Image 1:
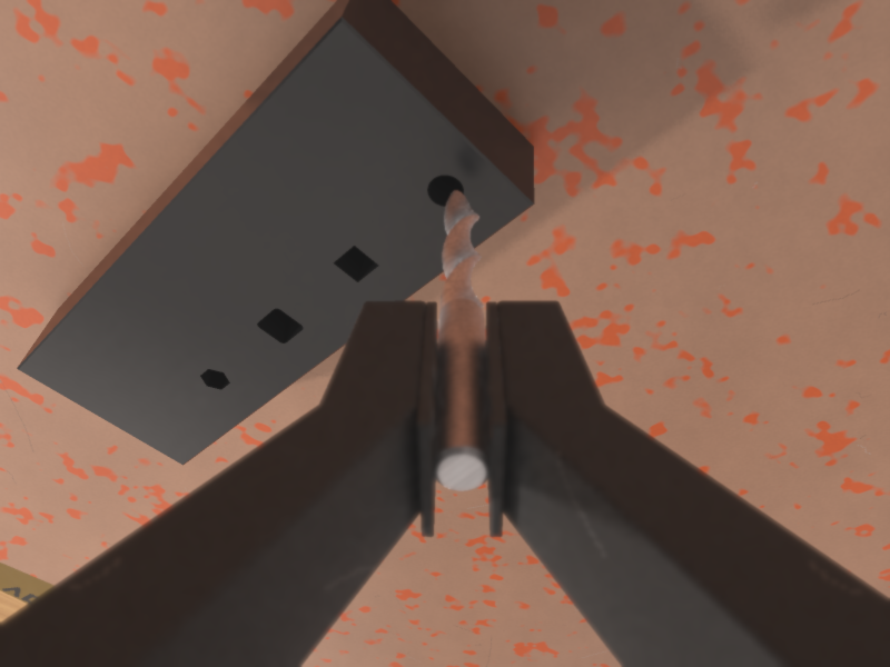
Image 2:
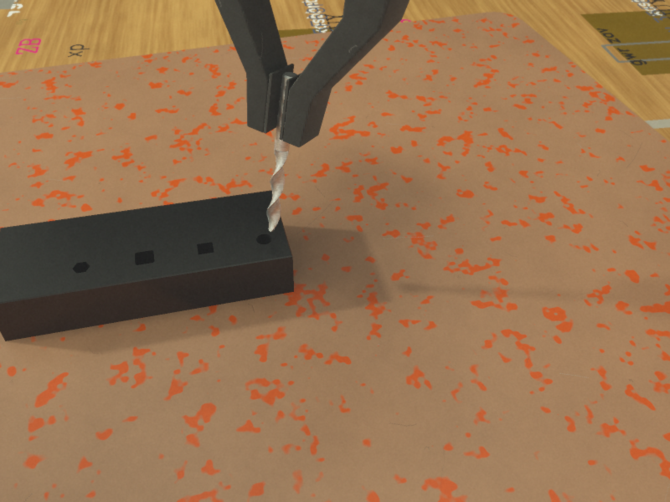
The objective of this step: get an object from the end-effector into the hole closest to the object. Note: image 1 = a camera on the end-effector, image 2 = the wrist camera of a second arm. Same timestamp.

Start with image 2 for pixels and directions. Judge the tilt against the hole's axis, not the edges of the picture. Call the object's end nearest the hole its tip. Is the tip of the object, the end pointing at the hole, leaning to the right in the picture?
No
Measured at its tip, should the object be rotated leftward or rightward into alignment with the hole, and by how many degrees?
Rightward, 9°
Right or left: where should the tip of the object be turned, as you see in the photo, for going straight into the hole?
right
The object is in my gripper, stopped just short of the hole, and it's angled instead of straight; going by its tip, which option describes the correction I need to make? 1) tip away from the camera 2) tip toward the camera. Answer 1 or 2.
1
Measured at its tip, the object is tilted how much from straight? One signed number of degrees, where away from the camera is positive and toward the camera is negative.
-6°
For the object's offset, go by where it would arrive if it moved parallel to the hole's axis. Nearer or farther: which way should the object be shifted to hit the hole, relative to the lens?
Farther
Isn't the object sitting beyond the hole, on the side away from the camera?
No
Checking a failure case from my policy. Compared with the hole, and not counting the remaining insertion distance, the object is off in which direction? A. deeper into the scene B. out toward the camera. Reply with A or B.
B
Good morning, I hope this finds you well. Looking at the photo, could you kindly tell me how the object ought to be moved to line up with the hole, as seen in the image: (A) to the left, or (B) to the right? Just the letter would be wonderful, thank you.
A
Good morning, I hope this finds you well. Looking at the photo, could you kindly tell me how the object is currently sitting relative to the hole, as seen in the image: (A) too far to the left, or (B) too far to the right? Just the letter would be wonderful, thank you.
B
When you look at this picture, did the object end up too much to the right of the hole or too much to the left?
right
